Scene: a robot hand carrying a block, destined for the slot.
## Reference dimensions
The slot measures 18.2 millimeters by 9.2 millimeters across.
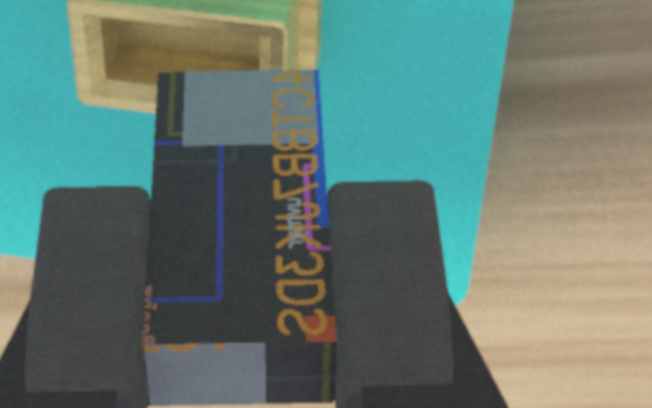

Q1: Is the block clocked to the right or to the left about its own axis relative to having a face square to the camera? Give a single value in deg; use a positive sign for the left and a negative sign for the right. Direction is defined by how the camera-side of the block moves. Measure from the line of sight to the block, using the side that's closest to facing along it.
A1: 1

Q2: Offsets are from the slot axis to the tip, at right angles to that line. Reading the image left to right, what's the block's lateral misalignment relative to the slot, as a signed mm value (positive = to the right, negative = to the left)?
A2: +7.6 mm

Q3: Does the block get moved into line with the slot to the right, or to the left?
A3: left
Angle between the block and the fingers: 0°
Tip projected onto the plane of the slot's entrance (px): (246, 74)
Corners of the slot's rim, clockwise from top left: (96, 26), (257, 45), (257, 107), (102, 87)
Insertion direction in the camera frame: [0.18, -0.74, 0.65]

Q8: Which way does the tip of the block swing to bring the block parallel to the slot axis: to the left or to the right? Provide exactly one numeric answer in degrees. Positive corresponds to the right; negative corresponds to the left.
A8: 10

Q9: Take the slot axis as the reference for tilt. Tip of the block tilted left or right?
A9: Left
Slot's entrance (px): (177, 67)
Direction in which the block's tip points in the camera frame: [-0.01, -0.70, 0.71]

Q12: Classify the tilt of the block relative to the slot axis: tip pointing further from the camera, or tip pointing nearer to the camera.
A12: Further

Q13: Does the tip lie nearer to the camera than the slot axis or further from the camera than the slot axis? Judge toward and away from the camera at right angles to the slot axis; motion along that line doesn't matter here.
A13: Nearer

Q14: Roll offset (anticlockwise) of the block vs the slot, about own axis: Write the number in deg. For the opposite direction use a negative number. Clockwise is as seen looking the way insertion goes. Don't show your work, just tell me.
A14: 1
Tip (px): (239, 100)
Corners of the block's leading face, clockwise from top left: (157, 71), (318, 68), (317, 128), (162, 131)
